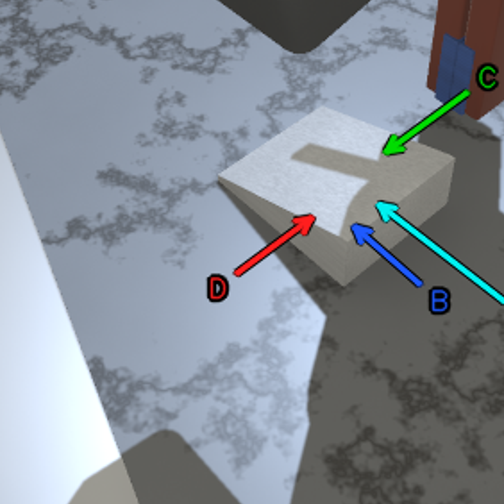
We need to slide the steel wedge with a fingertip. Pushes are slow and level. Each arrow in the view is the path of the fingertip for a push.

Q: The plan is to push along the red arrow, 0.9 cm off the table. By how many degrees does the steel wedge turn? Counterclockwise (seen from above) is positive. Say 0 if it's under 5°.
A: 0
